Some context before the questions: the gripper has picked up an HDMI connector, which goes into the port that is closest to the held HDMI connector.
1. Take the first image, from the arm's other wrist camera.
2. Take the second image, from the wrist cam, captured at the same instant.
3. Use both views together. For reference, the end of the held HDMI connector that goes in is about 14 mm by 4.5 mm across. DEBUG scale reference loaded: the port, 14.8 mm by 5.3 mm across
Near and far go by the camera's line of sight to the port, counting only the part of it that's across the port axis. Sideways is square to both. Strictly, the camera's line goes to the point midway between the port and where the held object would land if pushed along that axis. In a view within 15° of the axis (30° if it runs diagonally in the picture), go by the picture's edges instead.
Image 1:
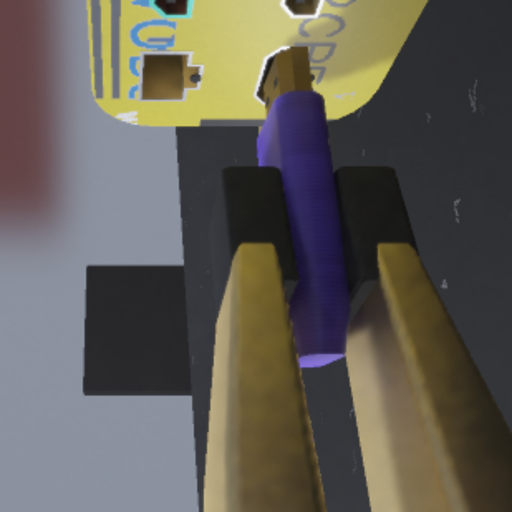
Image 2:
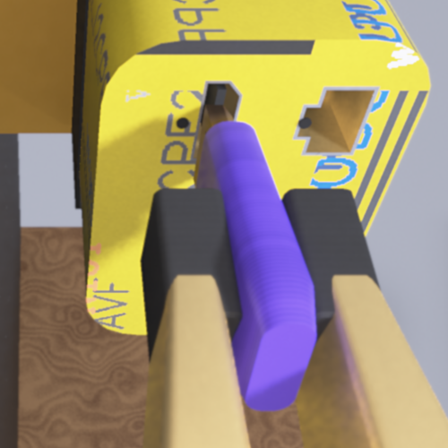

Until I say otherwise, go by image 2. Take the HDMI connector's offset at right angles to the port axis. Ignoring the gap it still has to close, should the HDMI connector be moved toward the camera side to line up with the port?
Yes
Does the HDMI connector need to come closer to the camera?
Yes.
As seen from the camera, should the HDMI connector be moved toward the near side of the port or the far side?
near
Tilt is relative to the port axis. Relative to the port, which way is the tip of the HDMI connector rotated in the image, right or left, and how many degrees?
Left, 2 degrees
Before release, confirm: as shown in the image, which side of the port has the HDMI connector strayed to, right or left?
Left
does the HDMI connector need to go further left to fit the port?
no
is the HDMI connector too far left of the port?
yes
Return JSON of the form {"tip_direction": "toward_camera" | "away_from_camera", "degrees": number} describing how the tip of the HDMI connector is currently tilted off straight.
{"tip_direction": "away_from_camera", "degrees": 7}
